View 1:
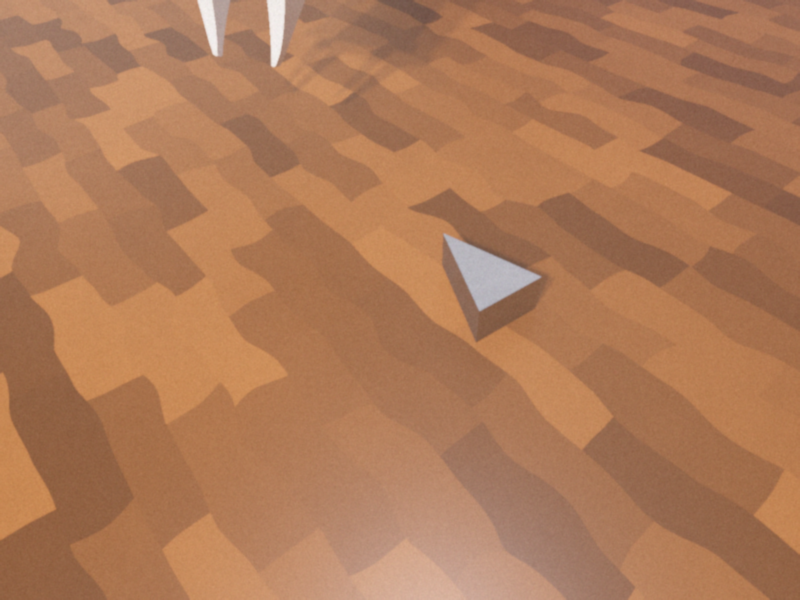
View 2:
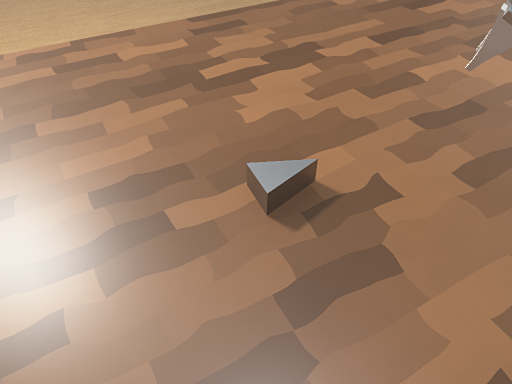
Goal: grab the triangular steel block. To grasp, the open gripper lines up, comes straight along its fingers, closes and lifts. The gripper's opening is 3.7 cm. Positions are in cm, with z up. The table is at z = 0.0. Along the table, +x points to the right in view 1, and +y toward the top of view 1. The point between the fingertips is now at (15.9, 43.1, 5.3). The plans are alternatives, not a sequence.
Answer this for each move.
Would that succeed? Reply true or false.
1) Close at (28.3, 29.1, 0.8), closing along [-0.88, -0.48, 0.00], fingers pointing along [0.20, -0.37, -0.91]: true
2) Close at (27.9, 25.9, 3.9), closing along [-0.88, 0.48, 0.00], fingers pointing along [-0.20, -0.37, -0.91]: false
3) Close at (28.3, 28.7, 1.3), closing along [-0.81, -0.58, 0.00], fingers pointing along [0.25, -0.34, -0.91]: true
